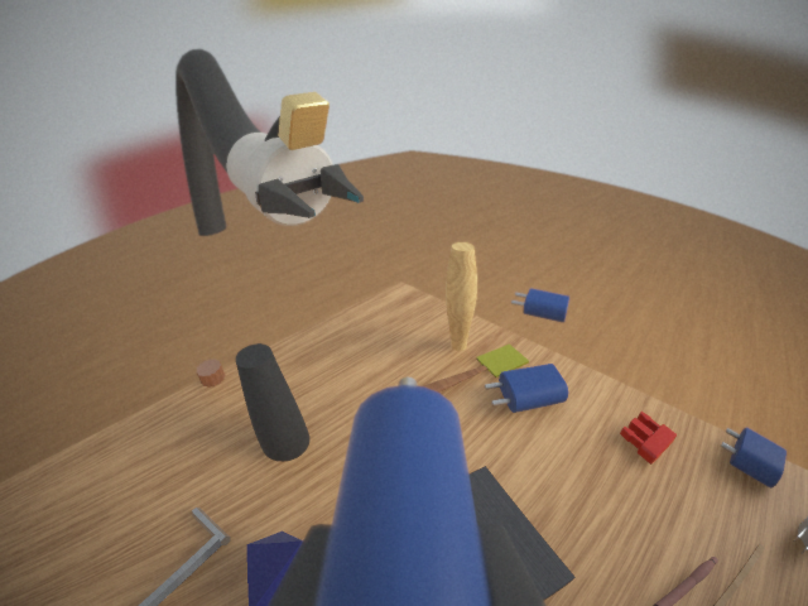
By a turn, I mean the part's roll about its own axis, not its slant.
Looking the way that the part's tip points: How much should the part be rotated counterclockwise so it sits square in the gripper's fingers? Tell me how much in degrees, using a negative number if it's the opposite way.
-2
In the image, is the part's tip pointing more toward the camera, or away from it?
Away
